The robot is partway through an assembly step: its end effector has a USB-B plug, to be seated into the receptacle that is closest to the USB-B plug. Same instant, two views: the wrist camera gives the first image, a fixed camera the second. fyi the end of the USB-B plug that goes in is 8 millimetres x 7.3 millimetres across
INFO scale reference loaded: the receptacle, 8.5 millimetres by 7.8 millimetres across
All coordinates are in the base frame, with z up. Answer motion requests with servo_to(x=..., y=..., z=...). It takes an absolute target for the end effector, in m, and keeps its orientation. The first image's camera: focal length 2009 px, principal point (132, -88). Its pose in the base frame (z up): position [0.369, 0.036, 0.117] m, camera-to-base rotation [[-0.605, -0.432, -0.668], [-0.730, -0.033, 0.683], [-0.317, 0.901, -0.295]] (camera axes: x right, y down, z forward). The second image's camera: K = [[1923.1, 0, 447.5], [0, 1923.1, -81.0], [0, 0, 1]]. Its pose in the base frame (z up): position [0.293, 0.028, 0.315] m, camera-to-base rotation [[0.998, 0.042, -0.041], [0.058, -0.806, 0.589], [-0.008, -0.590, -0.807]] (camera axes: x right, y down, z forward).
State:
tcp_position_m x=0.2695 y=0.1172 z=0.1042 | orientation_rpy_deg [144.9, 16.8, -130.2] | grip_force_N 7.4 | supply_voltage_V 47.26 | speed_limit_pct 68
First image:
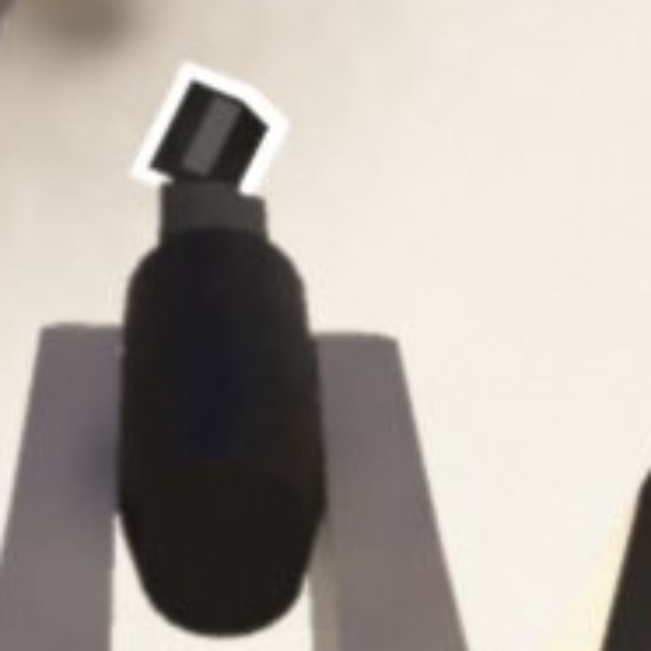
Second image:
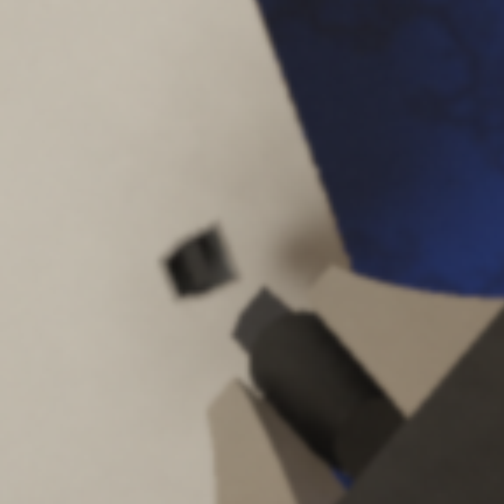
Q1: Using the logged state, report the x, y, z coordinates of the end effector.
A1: x=0.2695 y=0.1172 z=0.1042

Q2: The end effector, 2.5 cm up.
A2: servo_to(x=0.2695, y=0.1172, z=0.1292)
